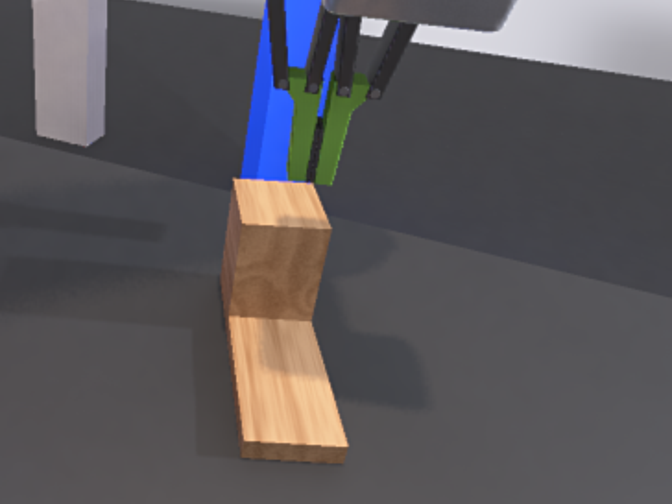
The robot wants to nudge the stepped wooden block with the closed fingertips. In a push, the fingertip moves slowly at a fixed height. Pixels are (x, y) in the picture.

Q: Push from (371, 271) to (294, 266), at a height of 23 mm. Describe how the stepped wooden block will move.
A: It slides, and turns counterclockwise by about 15° (seen from above).
